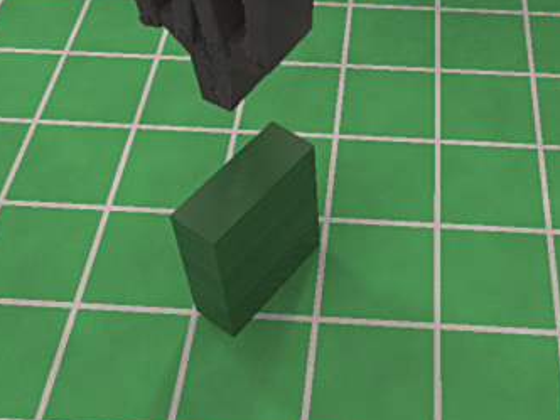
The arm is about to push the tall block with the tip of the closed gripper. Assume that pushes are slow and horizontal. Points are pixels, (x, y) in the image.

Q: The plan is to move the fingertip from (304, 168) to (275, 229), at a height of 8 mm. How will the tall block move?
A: It slides along with almost no turn.
